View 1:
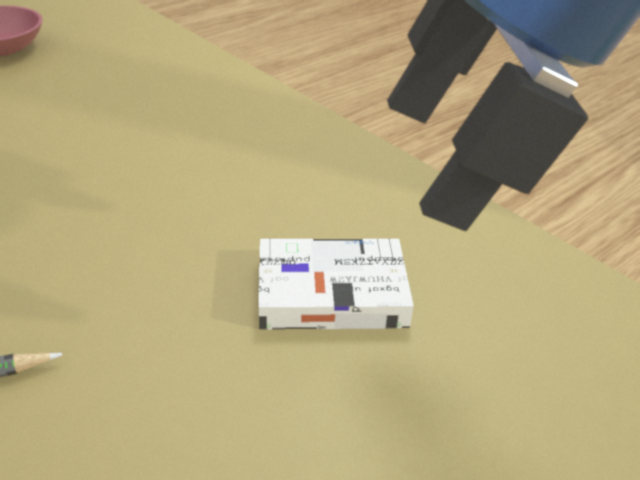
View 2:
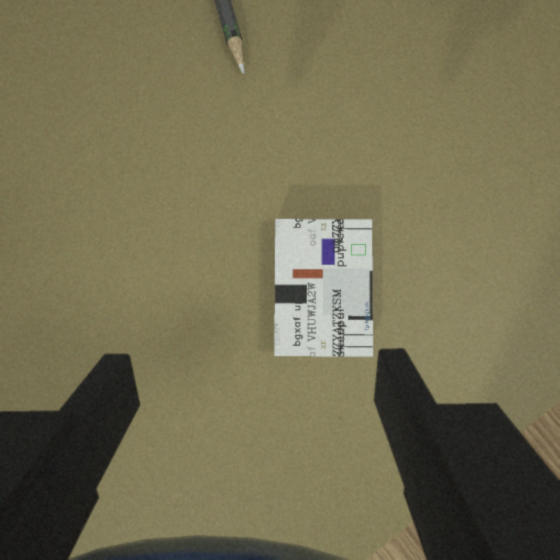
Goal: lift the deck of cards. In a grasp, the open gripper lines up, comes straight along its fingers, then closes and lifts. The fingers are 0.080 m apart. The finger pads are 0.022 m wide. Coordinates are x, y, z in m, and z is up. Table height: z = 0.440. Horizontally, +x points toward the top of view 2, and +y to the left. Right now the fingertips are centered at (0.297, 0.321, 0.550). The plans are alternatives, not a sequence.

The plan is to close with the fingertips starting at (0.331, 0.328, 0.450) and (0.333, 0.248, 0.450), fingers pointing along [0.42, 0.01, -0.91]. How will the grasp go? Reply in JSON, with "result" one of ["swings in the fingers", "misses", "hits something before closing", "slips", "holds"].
{"result": "holds"}

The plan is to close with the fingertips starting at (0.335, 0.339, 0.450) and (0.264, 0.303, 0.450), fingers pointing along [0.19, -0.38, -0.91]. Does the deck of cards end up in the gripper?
No

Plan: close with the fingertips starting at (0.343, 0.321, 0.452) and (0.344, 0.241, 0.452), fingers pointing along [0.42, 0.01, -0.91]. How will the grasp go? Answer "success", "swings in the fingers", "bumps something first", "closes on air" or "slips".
success

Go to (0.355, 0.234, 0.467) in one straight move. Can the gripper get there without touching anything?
Yes

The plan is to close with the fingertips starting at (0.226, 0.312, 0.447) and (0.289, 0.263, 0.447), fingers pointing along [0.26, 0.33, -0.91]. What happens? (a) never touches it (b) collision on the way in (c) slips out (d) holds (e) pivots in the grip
b

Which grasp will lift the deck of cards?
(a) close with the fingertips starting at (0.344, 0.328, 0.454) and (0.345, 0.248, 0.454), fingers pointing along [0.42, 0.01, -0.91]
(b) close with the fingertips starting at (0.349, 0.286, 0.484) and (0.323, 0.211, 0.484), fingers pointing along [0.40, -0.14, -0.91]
(a)

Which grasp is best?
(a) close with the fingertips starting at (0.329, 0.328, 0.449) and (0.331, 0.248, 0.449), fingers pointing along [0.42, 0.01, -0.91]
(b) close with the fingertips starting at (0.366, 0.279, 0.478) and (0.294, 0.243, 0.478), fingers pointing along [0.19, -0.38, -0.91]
(a)

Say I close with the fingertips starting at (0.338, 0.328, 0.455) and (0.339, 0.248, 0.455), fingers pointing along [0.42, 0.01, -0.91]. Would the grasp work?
Yes.

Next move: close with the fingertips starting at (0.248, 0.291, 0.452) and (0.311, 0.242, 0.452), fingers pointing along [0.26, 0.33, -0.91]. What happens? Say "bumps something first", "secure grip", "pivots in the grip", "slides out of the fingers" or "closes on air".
slides out of the fingers

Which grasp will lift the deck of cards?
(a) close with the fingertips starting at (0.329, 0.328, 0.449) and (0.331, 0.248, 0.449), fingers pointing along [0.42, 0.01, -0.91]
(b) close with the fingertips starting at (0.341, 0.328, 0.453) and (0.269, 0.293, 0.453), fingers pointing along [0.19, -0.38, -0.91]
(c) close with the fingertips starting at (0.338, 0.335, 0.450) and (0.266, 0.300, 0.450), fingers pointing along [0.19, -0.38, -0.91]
(a)

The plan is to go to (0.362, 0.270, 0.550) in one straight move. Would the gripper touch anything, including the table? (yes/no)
no

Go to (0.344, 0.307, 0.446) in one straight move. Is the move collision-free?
No.

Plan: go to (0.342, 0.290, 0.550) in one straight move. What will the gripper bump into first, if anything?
Nothing
